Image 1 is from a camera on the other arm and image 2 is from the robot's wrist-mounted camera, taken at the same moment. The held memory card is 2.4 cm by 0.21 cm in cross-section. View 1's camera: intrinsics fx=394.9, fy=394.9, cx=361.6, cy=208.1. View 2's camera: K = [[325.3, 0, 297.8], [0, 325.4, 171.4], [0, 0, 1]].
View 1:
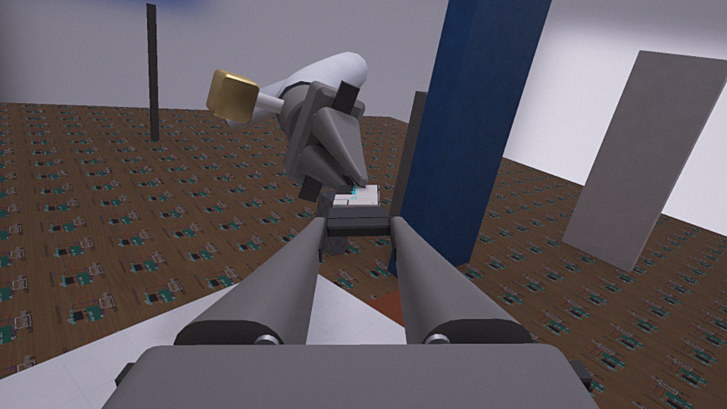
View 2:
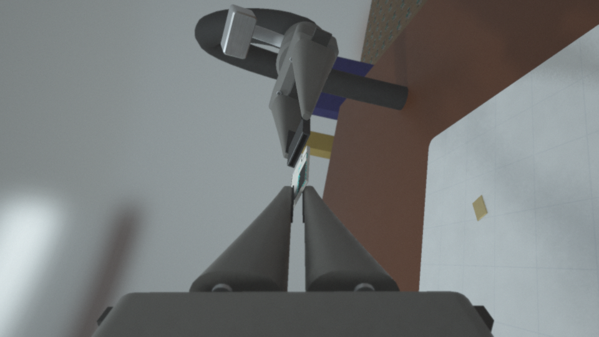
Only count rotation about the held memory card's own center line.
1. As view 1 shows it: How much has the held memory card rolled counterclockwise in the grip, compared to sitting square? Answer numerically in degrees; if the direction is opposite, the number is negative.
22.5
